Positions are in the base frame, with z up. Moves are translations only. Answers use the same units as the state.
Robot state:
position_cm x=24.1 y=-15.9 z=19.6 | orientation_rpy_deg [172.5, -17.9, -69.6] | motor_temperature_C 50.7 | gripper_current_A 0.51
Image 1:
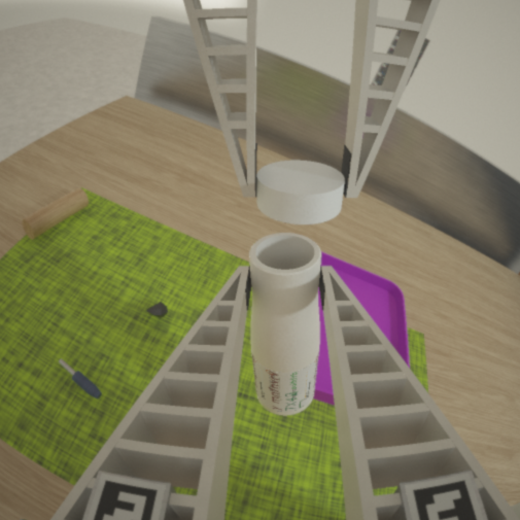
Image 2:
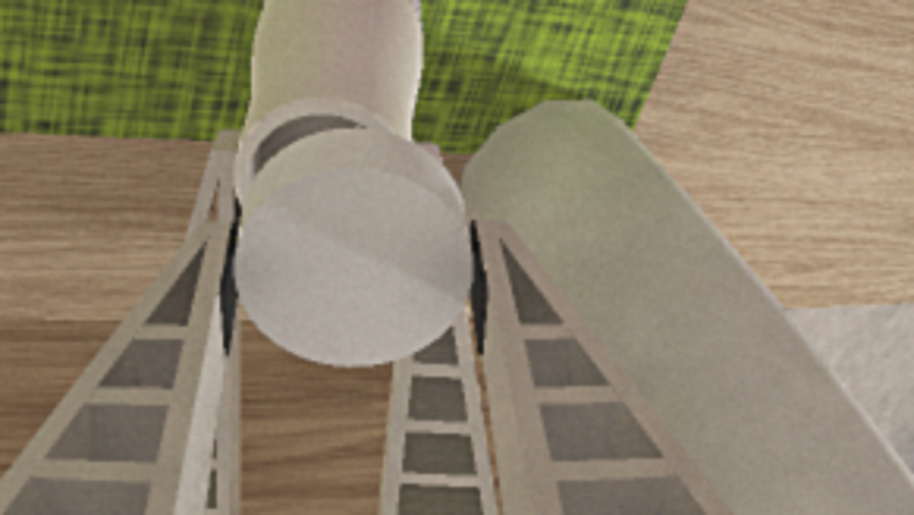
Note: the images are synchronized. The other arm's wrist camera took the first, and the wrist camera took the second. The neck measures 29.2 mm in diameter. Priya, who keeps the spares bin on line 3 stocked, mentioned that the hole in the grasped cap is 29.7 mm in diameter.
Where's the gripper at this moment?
x=24.1 y=-15.9 z=19.6
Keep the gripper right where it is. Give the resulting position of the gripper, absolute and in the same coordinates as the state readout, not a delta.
x=24.1 y=-15.9 z=19.6
